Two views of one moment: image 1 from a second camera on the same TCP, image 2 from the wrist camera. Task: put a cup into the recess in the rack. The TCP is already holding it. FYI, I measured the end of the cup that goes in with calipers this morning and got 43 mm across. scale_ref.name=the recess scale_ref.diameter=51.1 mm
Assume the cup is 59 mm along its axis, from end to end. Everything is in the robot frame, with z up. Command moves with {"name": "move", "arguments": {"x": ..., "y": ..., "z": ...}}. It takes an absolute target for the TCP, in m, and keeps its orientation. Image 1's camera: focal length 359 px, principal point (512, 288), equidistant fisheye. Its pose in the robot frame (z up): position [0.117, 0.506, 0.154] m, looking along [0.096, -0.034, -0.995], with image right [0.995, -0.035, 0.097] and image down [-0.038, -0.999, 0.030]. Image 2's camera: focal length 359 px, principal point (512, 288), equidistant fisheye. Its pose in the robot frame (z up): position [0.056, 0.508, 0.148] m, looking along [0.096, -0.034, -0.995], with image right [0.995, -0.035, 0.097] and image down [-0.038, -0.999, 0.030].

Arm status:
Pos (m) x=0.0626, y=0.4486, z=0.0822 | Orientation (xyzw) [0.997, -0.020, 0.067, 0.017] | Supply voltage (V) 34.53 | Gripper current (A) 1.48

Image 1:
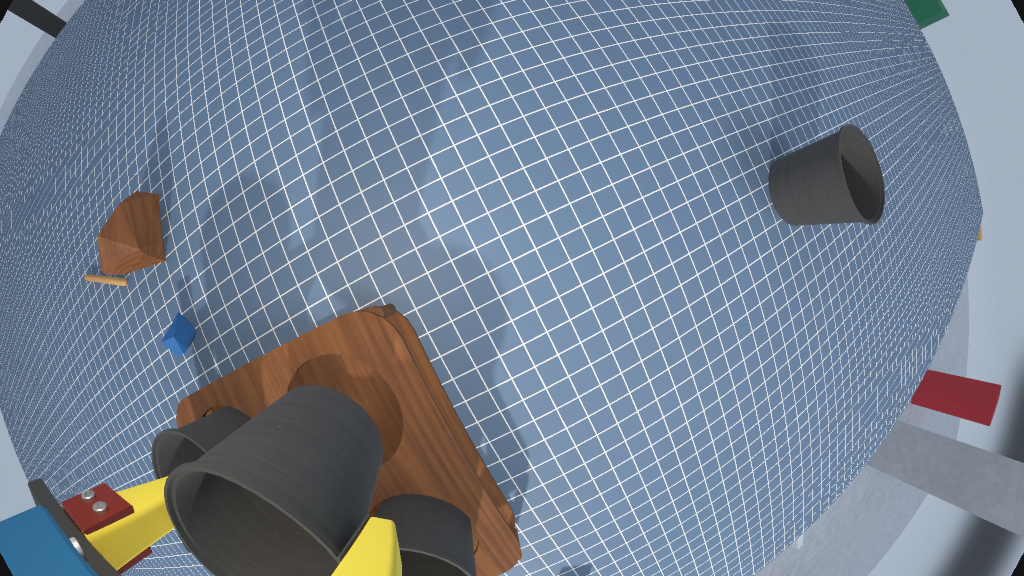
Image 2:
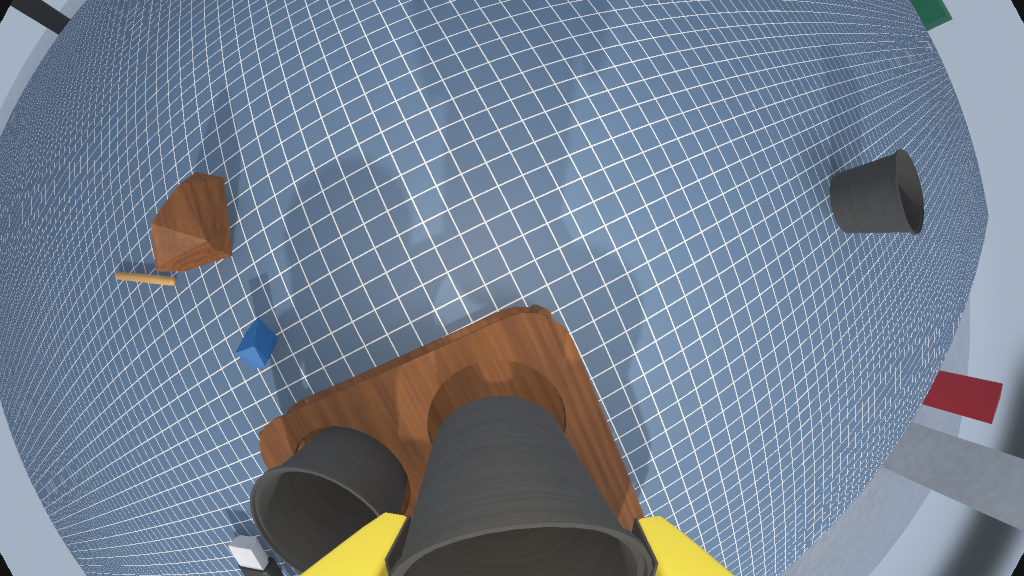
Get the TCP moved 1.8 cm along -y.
{"name": "move", "arguments": {"x": 0.0626, "y": 0.4306, "z": 0.0822}}
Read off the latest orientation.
[0.997, -0.020, 0.067, 0.017]
